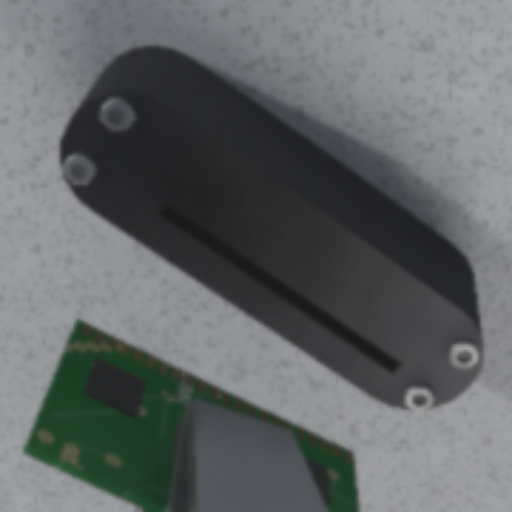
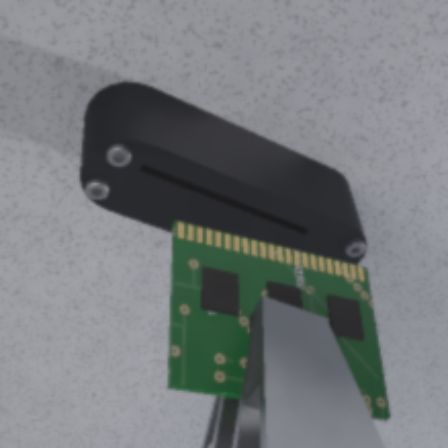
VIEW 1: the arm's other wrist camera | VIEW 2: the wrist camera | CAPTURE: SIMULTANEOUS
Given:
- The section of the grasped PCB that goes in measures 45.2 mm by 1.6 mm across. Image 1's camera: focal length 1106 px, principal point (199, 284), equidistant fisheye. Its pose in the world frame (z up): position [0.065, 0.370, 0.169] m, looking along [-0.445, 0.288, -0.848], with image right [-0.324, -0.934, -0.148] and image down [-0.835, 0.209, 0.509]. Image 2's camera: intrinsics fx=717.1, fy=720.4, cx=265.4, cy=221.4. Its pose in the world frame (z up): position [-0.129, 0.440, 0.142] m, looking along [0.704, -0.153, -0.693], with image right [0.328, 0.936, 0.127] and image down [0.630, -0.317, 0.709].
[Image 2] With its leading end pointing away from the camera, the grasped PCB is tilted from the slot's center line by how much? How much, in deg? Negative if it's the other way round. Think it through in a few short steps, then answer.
If it were straight, the grasped PCB would be seen about 48° from end-on
It's seen about 56° from end-on
Its back end leans 56 - 48 = 8° farther from the camera, so its leading end points closer to the camera
Final answer: -8
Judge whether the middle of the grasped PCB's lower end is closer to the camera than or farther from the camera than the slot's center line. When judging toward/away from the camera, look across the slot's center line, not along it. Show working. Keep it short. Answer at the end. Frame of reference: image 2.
Image 2: leading end at (275, 246), slot at (229, 202)
Image 1: leading end at (216, 390), slot at (284, 292)
Let g be the gap along the axis, d the offset away from image 2's camera, and s the offset to the right in image 2
s ≈ 8.5 mm
In image 2 it looks 10.4 mm out along the axis: 0.7 g + 0.72 d - 0.03 s = 10.4
In image 1 it looks 15.5 mm out along the axis: 0.52 g - 0.84 d + 0.16 s = 15.5
Solving: g = 19.9 mm, d = -4.5 mm
Final answer: closer
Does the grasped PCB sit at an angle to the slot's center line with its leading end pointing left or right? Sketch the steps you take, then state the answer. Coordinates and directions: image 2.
Leading end at (275, 246)
10 mm back along its center line: (278, 287)
If it were straight, that would be at (281, 283)
The difference has a component of 4.4 px left
At about 4.96 px/mm, that's 4.4 / 4.96 = 0.9 mm
Its back end leans asin(0.9 / 10) = 5° that way, so its leading end points right
Final answer: right
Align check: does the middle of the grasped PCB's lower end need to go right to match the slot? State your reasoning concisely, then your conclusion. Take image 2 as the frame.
Leading end at (275, 246), slot at (229, 202)
Gap along the axis ≈ 19.9 mm
Pushed straight in, it lands at (263, 183)
Its miss has a component of 36.4 px right
Scale that way ≈ 4.31 px/mm
Offset = 36.4 / 4.31 = 8.4 mm
Final answer: no
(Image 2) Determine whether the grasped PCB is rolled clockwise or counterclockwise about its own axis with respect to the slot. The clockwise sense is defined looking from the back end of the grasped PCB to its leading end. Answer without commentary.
counterclockwise
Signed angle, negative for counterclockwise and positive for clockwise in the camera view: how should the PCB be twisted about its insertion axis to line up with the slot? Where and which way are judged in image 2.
8°
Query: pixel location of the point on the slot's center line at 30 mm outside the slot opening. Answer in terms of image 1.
(265, 408)
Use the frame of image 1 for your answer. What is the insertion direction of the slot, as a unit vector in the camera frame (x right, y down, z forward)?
[0.15, -0.51, 0.85]
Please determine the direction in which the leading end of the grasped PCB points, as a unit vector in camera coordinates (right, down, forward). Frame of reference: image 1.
[0.07, -0.39, 0.92]
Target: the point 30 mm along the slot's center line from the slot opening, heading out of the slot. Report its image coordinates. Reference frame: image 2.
(243, 304)
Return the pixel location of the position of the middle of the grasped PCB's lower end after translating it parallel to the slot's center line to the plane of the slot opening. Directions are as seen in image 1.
(233, 317)
